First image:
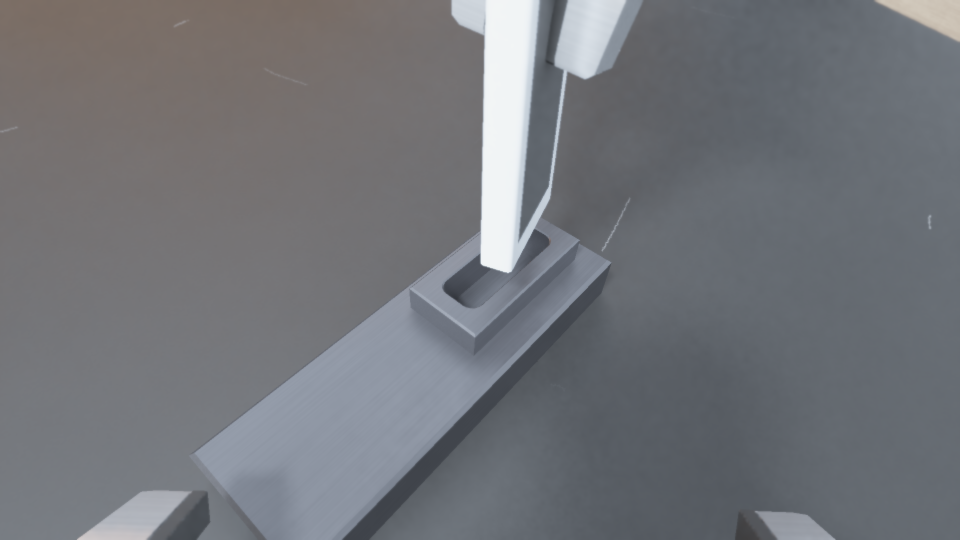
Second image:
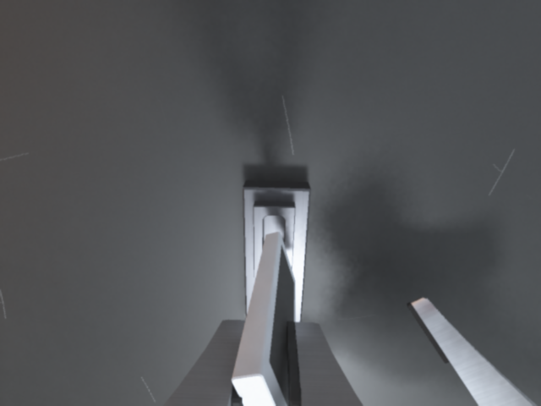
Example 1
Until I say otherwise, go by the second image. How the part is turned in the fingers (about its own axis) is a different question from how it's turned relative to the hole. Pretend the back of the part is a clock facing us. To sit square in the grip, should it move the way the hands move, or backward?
It should move the way the hands move, 18°.
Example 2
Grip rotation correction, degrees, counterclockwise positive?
-18°
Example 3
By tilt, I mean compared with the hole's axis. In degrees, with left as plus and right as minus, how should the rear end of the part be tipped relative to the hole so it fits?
-3°
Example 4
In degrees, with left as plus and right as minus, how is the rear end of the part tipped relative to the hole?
+3°
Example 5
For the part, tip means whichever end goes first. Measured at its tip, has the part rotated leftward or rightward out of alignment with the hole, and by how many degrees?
Rightward, 3°
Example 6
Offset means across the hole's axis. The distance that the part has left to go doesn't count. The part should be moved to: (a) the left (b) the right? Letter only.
a
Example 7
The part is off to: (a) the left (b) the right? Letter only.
b
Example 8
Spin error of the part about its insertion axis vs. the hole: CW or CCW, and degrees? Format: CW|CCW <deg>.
CCW 18
